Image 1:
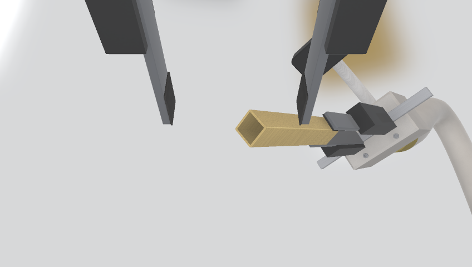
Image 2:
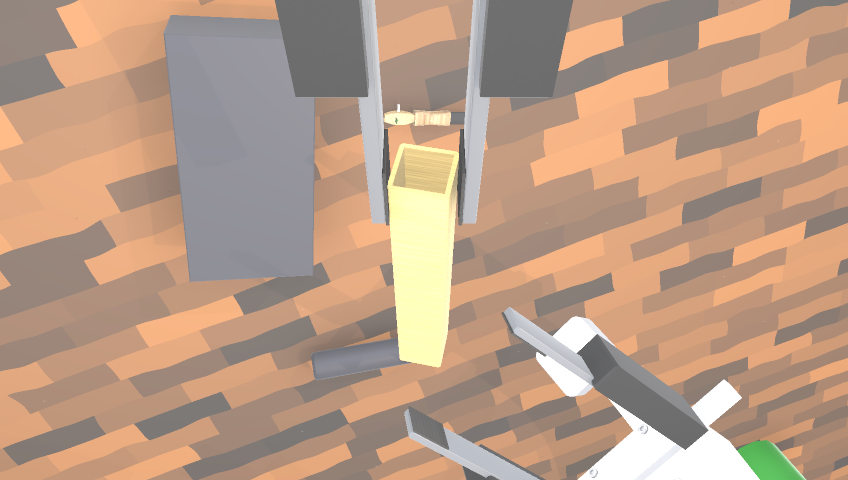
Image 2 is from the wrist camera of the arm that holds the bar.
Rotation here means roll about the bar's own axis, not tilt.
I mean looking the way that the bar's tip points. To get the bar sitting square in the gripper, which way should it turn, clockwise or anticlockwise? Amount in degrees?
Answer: 11.9 degrees anticlockwise
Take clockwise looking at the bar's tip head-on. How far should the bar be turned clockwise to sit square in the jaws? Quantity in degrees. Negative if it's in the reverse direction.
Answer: 11.9
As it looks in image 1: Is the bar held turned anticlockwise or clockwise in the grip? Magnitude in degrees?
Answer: 11.9 degrees anticlockwise
